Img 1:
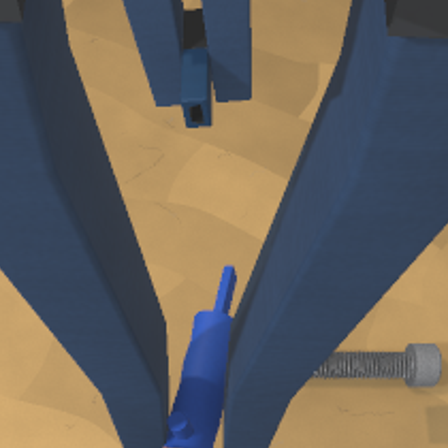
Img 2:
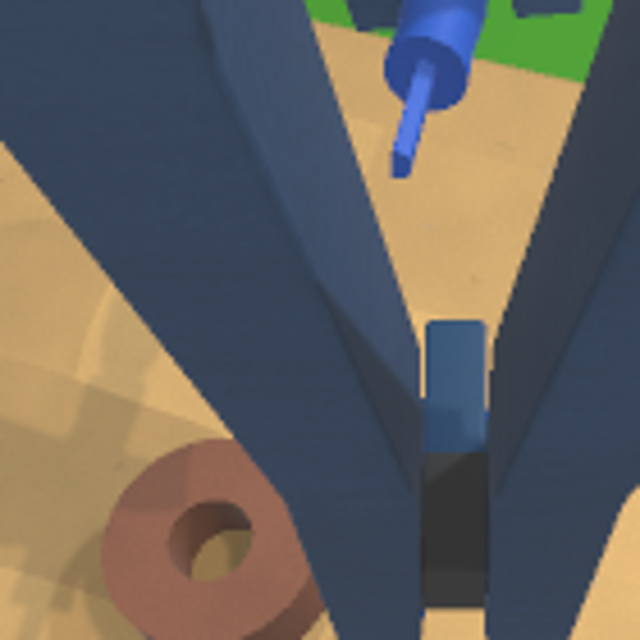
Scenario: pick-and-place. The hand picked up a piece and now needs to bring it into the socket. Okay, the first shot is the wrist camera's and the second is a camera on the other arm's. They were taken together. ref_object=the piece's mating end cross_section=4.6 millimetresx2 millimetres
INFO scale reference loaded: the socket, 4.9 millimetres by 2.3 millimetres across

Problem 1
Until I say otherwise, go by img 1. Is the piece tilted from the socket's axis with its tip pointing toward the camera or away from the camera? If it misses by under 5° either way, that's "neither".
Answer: neither
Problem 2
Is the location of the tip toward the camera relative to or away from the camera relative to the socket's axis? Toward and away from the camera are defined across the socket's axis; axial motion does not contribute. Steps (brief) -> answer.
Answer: Img 1: tip at [230, 271], socket at [196, 114]
Img 2: tip at [400, 166], socket at [455, 342]
Let g be the gap along the axis, d the offset away from img 1's camera, and s the offset to the right in img 1
s ≈ 7.3 mm
In img 1 it looks 28.5 mm out along the axis: 0.73 g + 0.68 d - 0.02 s = 28.5
In img 2 it looks 17.8 mm out along the axis: 0.84 g - 0.53 d - 0.07 s = 17.8
Solving: g = 28.8 mm, d = 11.2 mm
Answer: away
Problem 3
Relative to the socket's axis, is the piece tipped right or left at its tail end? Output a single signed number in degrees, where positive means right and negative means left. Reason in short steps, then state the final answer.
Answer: Tip at [230, 271]
30 mm back along its center line: [197, 409]
If it were straight, that would be at [229, 411]
The difference has a component of 31.7 px left
At about 5.46 px/mm, that's 31.7 / 5.46 = 5.8 mm
Its tail end leans asin(5.8 / 30) = 11° that way, so its tip points right
Answer: -11
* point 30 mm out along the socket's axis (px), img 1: [192, 242]
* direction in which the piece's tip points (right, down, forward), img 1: [0.21, -0.91, 0.35]
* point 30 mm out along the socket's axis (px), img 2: [457, 77]
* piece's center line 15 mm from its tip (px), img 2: [431, 54]
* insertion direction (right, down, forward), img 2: [0.01, 0.90, -0.44]
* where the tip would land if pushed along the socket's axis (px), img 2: [393, 411]
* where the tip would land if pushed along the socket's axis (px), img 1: [231, 154]
